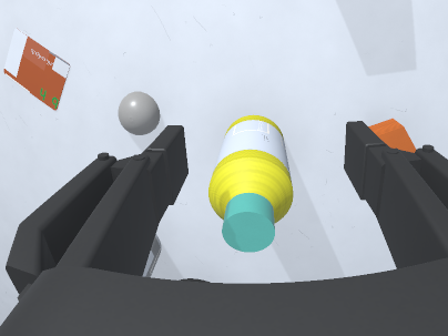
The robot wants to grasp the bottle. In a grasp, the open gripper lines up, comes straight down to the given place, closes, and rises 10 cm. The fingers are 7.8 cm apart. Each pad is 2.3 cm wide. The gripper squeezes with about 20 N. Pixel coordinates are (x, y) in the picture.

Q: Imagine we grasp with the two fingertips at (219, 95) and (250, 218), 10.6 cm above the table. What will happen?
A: A finger hits the bottle on the way in.
